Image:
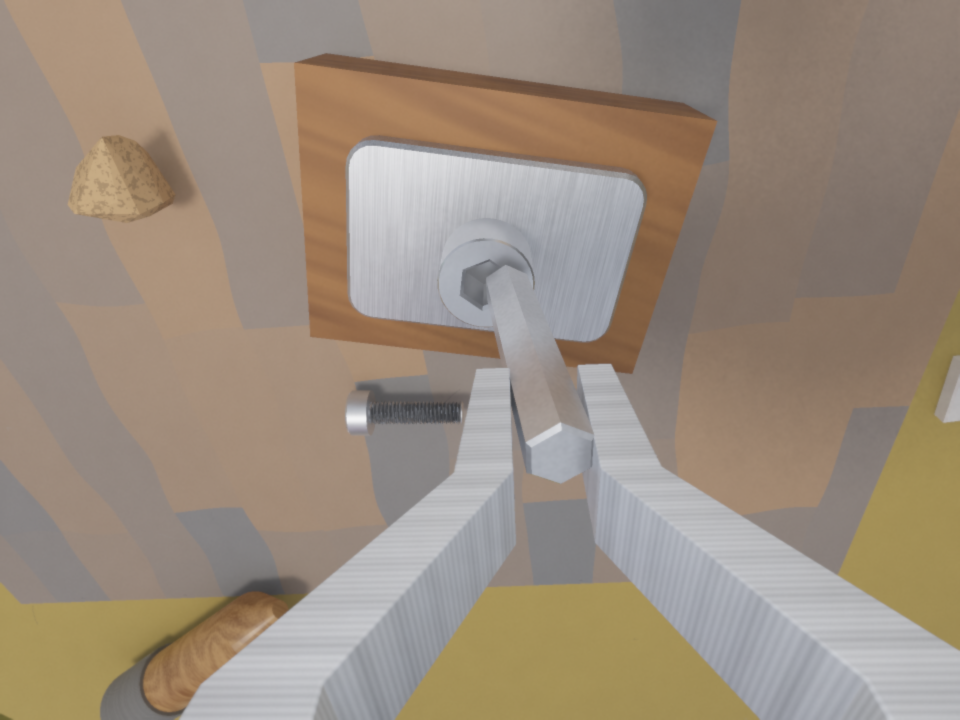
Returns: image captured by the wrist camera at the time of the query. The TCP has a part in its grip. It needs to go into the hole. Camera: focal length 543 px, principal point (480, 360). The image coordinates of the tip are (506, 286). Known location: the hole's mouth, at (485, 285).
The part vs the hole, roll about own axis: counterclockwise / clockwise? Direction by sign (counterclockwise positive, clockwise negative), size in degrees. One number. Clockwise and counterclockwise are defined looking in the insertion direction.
11
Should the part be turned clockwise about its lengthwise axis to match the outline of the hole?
yes
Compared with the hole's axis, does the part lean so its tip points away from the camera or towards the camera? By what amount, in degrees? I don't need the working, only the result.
away, 3°
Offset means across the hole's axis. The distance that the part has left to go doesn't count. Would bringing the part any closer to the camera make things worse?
Yes
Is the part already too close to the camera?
Yes
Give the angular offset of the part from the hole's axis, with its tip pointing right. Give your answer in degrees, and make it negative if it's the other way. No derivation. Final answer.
-6
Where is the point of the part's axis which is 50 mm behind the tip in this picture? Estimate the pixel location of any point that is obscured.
(554, 435)
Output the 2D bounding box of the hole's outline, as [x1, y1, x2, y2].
[463, 263, 508, 306]
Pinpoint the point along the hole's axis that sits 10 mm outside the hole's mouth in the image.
(485, 307)
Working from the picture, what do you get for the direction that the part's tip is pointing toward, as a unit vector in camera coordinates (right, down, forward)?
[-0.08, -0.50, 0.86]
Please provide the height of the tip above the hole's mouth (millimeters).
2.3 mm
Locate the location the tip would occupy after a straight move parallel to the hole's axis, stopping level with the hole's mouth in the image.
(506, 281)
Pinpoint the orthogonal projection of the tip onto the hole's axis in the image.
(485, 290)
